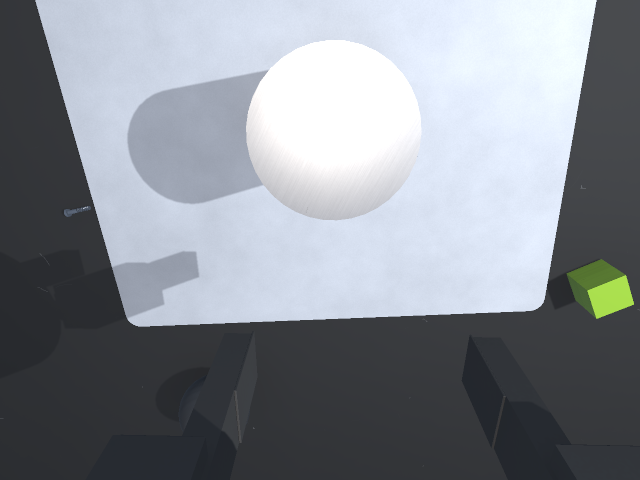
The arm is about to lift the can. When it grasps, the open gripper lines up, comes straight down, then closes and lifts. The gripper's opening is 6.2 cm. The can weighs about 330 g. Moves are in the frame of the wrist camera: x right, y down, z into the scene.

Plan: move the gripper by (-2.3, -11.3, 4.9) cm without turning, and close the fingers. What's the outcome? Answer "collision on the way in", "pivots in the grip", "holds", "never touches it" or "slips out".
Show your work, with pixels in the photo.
Open fingertips: (220, 53) and (367, 53)
Their height above the table: 9.1 cm
Way in: a finger hits the can at (375, 50).
Answer: collision on the way in

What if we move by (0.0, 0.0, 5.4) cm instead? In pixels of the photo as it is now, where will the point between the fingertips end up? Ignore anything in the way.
(347, 319)

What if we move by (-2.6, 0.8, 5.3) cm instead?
(288, 337)
